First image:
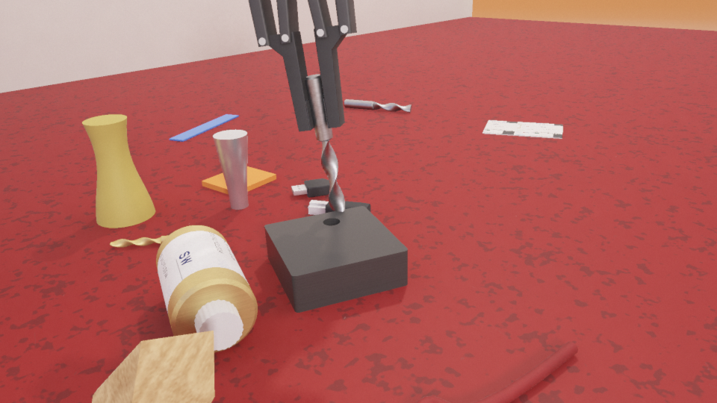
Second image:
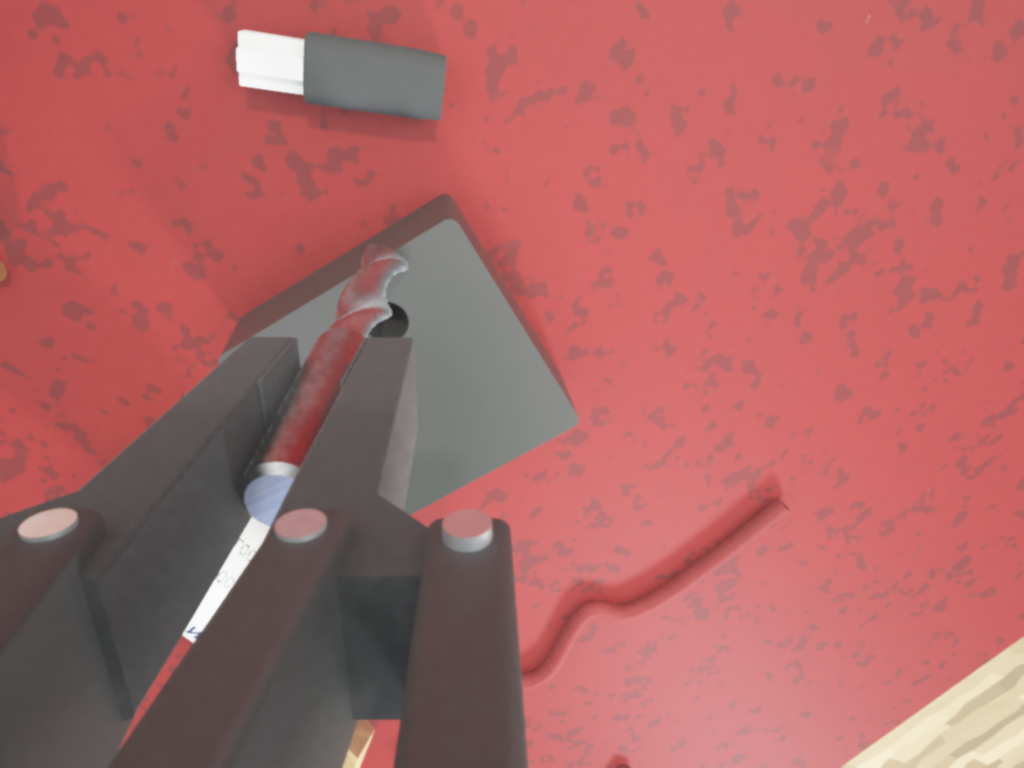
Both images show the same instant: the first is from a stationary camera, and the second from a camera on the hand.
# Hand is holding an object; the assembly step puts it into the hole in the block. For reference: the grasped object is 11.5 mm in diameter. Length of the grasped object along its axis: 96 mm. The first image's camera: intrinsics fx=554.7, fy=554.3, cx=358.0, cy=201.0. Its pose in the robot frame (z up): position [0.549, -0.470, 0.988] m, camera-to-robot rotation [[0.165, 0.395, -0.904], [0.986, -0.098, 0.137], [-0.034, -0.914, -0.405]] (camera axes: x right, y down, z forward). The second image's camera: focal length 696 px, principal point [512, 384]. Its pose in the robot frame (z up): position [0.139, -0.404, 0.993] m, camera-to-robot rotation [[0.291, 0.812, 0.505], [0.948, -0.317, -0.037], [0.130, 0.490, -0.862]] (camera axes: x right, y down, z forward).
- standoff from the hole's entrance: 0.8 mm
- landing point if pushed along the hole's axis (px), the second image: [387, 256]
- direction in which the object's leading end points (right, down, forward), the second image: [-0.01, -0.50, 0.87]
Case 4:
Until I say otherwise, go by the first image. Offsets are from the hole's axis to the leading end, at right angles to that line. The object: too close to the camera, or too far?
Too far
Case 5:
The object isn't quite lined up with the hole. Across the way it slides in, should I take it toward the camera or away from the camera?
toward
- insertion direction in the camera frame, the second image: [-0.13, -0.49, 0.86]
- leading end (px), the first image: [338, 209]
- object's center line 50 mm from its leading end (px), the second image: [347, 347]
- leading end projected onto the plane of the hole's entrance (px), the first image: [338, 210]
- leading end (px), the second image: [387, 257]
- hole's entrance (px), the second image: [386, 322]
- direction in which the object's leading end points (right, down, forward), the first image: [0.16, 0.91, 0.39]
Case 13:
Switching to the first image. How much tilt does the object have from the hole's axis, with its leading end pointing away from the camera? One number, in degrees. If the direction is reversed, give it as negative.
-1
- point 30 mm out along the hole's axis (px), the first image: [329, 181]
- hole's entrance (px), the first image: [331, 221]
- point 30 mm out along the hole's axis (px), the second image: [383, 376]
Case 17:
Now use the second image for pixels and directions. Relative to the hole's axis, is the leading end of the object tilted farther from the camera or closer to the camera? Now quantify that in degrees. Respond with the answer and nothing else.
closer, 1°
